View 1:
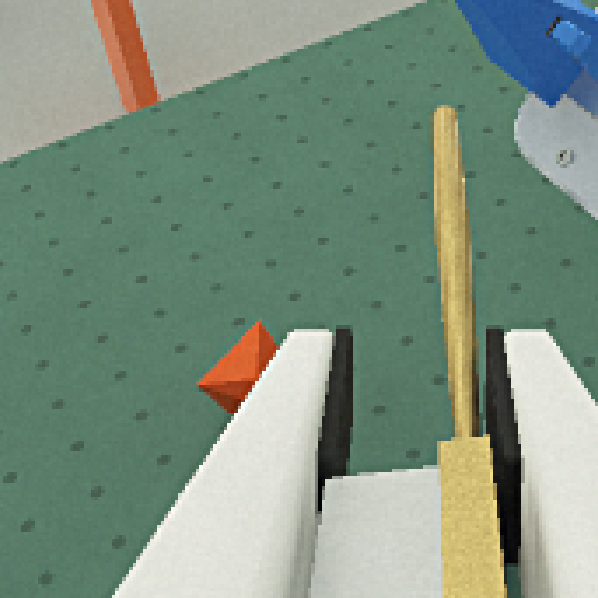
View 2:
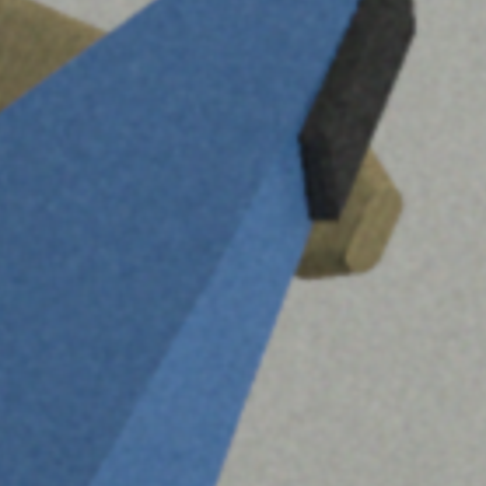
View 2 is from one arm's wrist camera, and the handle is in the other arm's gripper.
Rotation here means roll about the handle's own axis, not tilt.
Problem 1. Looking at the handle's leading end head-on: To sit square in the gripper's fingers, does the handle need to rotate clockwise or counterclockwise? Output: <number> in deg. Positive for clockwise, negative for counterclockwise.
-7
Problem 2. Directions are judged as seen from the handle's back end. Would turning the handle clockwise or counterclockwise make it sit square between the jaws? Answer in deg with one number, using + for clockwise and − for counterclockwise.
7
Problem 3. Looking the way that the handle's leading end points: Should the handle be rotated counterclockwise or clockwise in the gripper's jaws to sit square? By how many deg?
7 degrees clockwise
